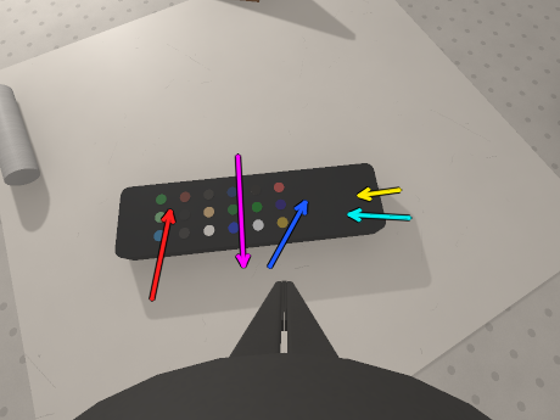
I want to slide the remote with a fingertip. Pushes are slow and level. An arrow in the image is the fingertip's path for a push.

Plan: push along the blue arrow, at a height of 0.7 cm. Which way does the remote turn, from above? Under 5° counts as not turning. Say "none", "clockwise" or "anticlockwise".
anticlockwise
